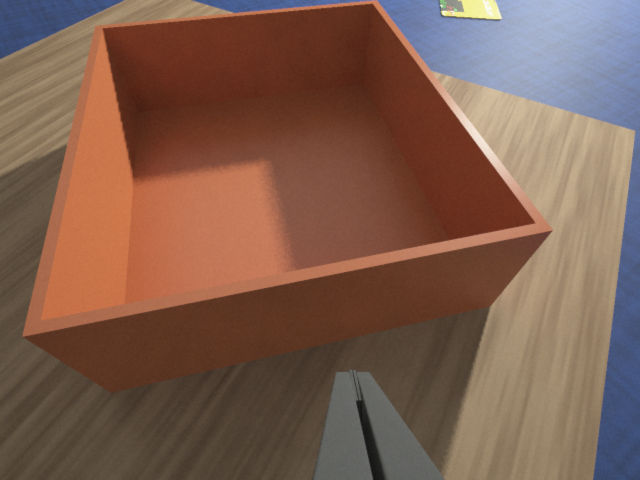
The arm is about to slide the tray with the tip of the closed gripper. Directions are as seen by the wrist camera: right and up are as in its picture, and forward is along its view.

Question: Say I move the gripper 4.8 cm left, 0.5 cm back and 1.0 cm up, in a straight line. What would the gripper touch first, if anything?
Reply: Nothing

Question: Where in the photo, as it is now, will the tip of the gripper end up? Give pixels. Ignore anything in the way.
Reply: (170, 354)

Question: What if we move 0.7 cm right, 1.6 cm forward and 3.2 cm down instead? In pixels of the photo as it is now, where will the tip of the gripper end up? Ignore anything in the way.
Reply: (368, 466)

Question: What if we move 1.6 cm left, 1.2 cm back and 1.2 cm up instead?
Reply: (288, 354)

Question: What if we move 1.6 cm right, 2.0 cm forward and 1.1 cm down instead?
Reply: (394, 394)

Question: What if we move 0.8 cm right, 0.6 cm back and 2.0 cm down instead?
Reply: (383, 472)
